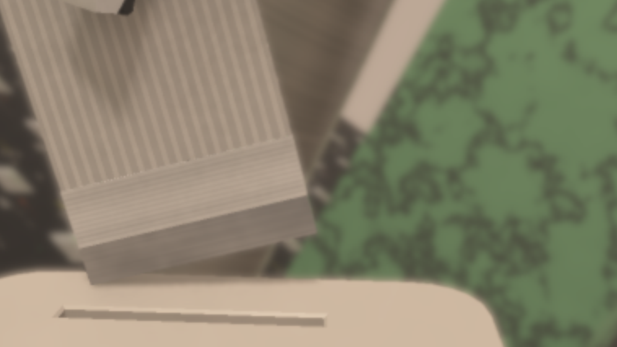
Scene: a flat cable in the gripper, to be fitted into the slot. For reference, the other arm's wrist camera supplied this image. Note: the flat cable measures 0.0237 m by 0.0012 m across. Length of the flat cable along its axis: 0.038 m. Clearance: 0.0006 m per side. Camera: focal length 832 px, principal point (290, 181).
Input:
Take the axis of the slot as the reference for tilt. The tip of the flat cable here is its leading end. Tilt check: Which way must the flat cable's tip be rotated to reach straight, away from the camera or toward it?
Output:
The tip must be rotated 4° away from the camera.
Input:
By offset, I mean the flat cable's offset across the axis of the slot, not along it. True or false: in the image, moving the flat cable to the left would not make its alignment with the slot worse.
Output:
True
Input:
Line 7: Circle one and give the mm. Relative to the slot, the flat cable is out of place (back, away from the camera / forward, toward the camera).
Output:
Back, away from the camera, 6.6 mm
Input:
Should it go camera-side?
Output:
Yes.
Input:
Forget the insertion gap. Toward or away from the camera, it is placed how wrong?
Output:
Too far away from the camera
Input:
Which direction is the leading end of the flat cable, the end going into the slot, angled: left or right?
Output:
right
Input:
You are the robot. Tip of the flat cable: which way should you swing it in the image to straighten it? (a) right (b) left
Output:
b
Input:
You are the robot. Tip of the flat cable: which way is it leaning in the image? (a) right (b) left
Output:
a
